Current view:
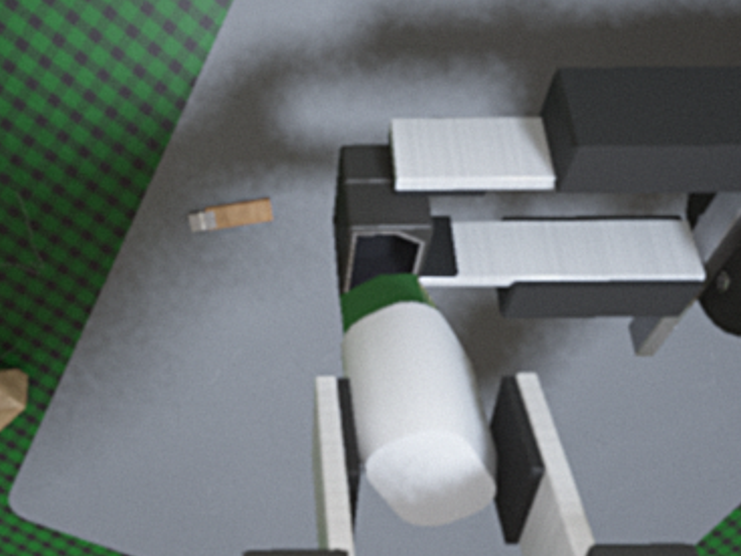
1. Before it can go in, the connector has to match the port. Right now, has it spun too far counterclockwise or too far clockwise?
counterclockwise
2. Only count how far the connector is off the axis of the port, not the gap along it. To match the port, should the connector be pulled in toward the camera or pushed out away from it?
Pushed out
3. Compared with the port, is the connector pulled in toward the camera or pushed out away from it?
Pulled in
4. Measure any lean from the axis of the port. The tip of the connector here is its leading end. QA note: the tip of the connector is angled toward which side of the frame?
Left
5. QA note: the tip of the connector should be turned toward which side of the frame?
Right
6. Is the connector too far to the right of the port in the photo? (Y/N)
Y
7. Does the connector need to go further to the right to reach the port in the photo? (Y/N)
N
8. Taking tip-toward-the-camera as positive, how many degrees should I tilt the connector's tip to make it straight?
16 degrees
